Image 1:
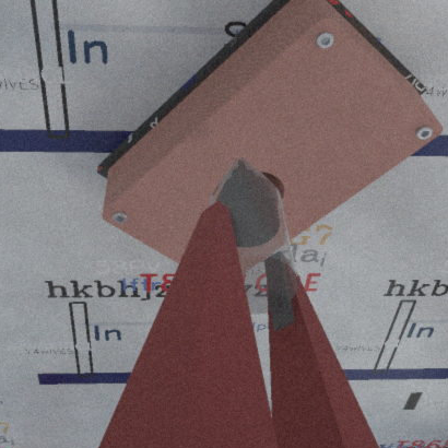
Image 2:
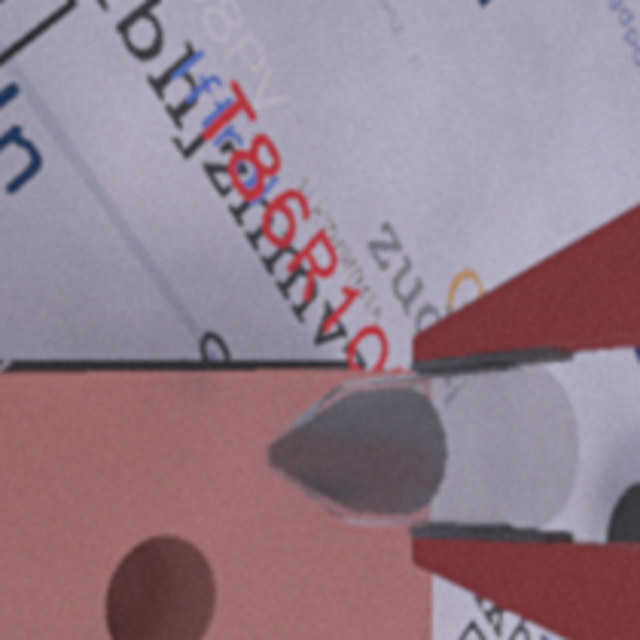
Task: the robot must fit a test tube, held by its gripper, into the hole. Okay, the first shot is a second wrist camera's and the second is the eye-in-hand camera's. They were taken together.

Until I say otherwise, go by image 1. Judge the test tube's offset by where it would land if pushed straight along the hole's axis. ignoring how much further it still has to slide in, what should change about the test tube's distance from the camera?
make it farther
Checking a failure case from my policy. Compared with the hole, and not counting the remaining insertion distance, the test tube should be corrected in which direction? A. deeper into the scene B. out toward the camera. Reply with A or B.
A
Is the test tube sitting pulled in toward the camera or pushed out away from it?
Pulled in toward the camera, 25.1 mm.
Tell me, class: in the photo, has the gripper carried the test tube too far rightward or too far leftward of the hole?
It has carried it too far leftward.
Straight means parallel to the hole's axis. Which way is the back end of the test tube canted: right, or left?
It's canted left.
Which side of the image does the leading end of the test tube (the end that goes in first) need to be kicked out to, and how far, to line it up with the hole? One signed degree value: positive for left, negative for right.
1.7°
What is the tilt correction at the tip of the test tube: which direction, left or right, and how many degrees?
Left, 1.7°
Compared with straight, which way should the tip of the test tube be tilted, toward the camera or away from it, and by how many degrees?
Toward the camera, 3.2°
